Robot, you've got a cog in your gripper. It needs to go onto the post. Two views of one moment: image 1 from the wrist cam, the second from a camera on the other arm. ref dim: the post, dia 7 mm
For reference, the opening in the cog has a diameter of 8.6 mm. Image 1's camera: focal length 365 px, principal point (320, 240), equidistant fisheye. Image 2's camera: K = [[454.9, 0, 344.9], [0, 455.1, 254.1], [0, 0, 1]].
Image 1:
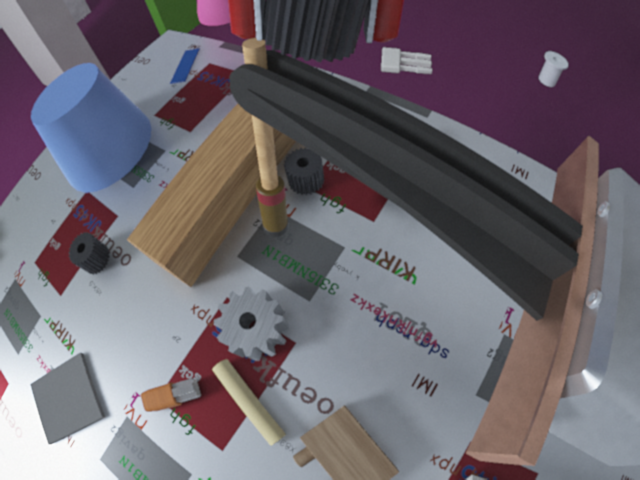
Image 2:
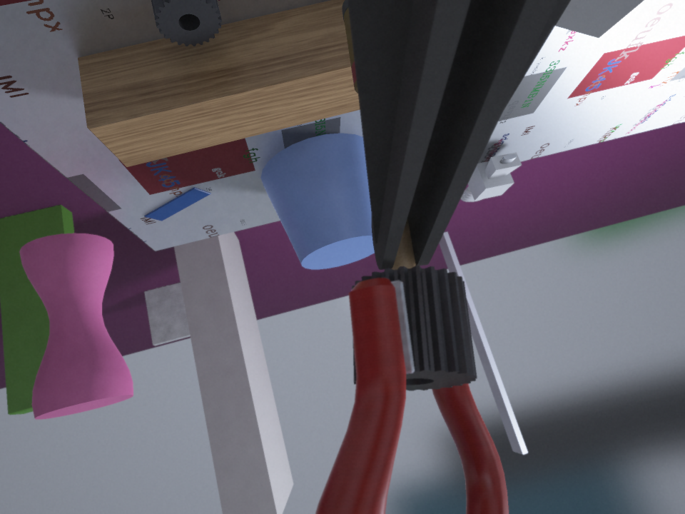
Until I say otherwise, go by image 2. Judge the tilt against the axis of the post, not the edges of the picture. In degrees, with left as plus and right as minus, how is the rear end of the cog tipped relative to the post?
+5°

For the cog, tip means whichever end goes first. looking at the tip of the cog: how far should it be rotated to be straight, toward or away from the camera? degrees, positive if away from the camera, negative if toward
-8°

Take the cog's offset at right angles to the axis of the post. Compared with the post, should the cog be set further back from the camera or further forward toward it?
Further back
